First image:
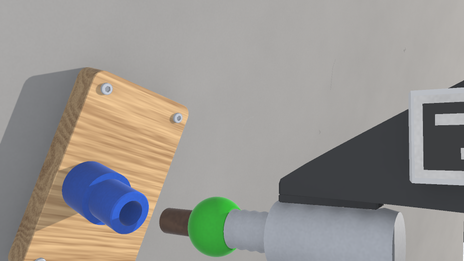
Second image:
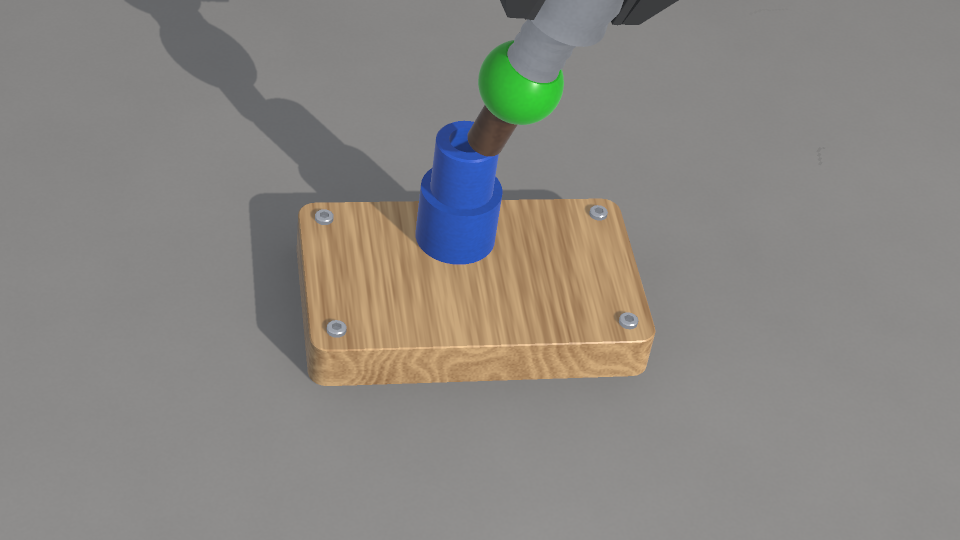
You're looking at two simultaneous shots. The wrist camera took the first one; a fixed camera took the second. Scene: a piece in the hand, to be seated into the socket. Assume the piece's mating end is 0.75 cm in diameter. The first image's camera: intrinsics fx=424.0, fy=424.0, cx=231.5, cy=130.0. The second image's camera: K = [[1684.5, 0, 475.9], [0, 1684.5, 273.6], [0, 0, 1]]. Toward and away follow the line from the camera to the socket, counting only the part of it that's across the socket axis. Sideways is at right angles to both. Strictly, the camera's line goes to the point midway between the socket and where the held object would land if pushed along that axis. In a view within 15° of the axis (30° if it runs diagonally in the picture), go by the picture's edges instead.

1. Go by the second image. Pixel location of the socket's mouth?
(468, 140)
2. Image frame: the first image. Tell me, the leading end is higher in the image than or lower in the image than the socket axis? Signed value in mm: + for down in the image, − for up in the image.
-3.7
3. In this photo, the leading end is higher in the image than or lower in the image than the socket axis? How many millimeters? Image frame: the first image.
3.7 mm higher
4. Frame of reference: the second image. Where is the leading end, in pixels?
(484, 142)
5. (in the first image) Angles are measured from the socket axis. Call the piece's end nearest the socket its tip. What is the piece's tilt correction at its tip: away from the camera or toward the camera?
The tip needs 3° away from the camera.
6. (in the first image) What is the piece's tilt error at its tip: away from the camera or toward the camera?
The tip is off by 3° toward the camera.
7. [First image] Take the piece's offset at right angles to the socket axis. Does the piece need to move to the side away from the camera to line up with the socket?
No
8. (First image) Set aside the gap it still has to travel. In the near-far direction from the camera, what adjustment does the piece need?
Move it nearer the camera.
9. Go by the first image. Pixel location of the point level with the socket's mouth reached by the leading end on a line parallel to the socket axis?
(154, 212)
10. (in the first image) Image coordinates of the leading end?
(167, 220)
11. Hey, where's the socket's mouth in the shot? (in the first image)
(130, 213)
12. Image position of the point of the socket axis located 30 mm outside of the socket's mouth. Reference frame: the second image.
(484, 20)
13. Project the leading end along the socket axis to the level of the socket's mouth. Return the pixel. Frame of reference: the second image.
(480, 167)
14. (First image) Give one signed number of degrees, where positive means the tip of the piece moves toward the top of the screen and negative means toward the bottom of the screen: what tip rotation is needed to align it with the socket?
18
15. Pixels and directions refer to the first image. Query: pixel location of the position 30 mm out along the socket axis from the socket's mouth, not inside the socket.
(197, 255)
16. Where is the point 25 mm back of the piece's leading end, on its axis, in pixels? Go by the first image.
(238, 229)
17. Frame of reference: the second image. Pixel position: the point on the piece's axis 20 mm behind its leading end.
(525, 74)
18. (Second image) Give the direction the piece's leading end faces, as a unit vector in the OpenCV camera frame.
[-0.39, 0.59, 0.71]
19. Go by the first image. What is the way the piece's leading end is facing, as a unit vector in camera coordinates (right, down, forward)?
[-0.85, 0.02, 0.53]
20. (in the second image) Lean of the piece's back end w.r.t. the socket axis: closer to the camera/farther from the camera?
closer
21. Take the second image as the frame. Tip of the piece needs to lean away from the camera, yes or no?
No
